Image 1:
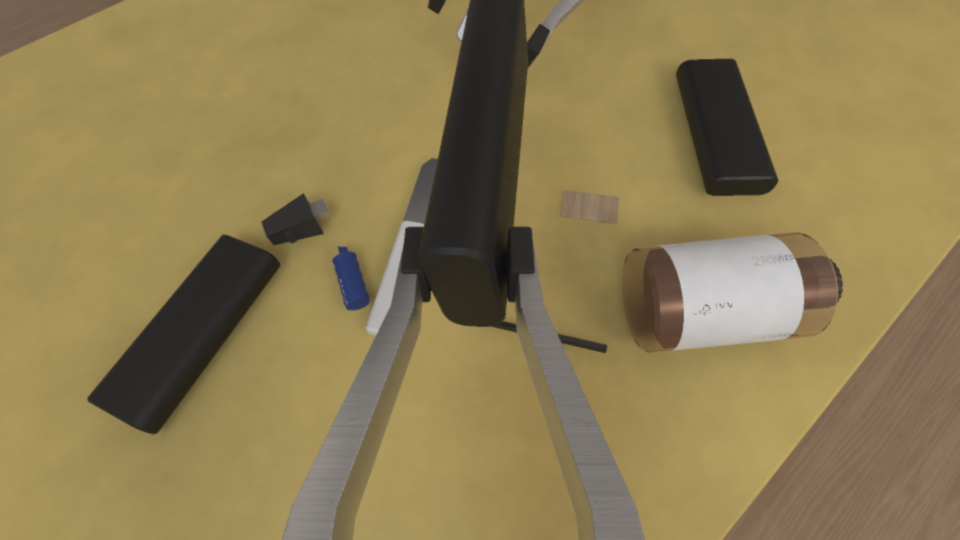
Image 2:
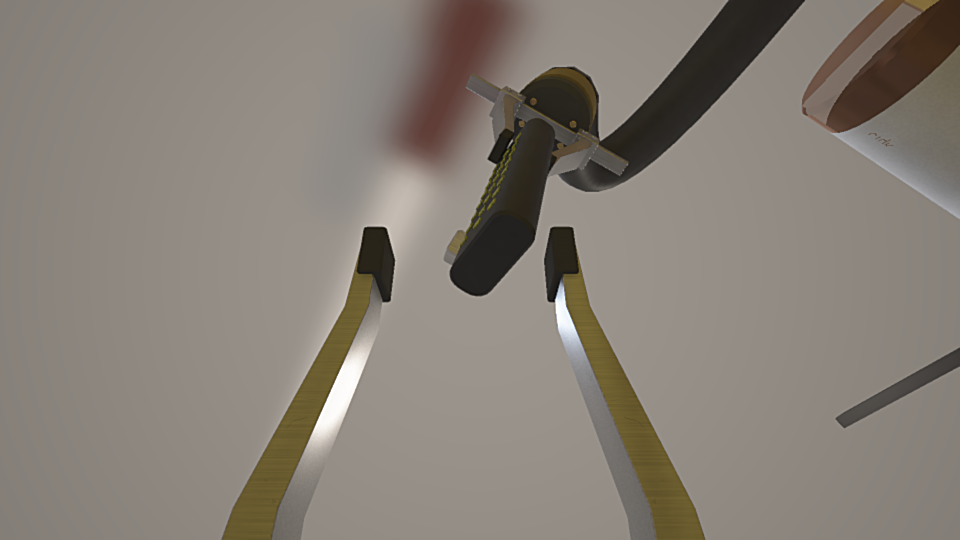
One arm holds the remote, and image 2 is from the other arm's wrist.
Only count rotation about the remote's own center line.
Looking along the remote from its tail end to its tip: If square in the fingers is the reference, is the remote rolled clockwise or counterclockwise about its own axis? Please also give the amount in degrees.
8.3 degrees counterclockwise
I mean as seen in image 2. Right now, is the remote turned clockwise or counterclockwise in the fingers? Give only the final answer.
Clockwise
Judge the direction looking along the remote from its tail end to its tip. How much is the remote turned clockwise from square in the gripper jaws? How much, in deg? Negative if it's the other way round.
-8.3
